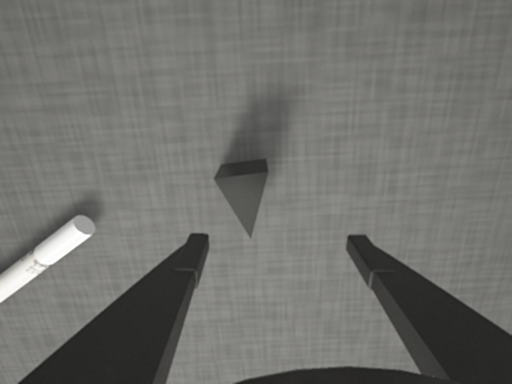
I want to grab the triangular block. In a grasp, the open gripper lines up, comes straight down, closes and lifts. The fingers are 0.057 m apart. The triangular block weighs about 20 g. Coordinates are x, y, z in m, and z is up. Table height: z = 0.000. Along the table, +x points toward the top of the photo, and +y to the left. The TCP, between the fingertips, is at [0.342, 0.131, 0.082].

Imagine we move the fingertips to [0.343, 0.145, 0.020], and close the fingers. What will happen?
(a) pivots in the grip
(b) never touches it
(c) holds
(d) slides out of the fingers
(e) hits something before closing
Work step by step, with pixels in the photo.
Open fingertips: [201, 190] and [292, 191]
Their height above the table: 0.020 m
Way in: clear.
The fingers overlap it by 0.015 m from their tips.
Width at the pads: 0.021 m
Once gripped, the pads press on it about 20° from head-on.
Weight: about 20 g
Center of mass: [245, 188], 0.001 m horizontally from the middle of where it's gripped
The pads can hold that.
Answer: c
